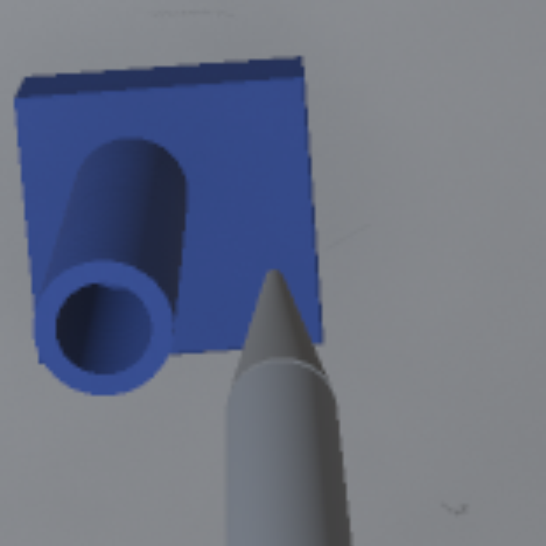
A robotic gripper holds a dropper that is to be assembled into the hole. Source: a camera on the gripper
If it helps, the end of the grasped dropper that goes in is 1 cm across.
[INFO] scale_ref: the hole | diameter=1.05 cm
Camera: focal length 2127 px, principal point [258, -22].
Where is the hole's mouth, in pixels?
[103, 328]

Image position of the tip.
[274, 278]

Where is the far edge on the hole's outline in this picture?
[100, 374]

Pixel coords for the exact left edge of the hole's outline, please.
[55, 324]

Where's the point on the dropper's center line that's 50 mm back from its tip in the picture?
[287, 518]

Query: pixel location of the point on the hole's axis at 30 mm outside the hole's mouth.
[82, 433]

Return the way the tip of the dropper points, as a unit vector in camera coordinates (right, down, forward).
[-0.01, -0.26, 0.97]

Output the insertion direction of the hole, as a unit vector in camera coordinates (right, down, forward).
[-0.01, -0.17, 0.99]

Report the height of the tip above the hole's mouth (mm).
8 mm

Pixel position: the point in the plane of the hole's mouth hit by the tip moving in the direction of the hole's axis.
[273, 257]

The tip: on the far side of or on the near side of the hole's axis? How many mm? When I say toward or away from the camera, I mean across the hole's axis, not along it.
near side, 10 mm

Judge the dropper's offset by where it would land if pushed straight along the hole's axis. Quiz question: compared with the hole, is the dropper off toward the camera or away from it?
Toward it

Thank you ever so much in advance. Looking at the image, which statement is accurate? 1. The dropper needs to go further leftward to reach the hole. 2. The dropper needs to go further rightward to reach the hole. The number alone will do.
1

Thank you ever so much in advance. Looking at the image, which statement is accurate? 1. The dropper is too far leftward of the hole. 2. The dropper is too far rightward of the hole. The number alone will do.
2

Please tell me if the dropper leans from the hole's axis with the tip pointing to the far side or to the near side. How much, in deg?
near side, 5.2°

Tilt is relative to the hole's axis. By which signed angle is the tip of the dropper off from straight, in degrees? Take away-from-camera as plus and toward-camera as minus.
-5.2°

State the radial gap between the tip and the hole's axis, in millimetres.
20 mm
